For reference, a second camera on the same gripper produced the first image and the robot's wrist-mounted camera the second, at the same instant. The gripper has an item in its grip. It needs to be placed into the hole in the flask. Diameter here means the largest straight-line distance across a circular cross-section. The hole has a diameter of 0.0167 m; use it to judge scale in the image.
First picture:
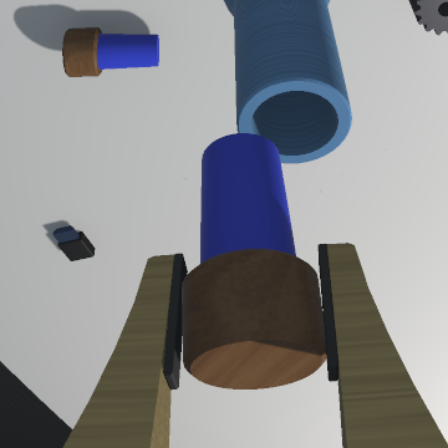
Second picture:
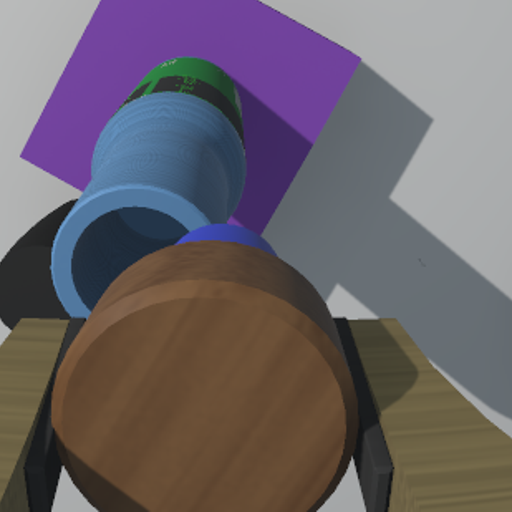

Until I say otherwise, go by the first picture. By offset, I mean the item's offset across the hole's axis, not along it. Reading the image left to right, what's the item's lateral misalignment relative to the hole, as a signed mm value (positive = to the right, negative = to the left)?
-11 mm
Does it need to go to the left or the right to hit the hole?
right
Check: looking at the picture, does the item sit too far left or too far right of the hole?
Too far left
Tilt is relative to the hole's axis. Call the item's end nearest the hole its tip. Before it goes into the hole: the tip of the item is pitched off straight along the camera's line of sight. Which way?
Toward the lens
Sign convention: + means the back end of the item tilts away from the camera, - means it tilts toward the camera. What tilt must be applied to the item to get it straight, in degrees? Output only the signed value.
-5.2
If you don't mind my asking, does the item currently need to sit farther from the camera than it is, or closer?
closer
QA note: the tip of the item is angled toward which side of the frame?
Left
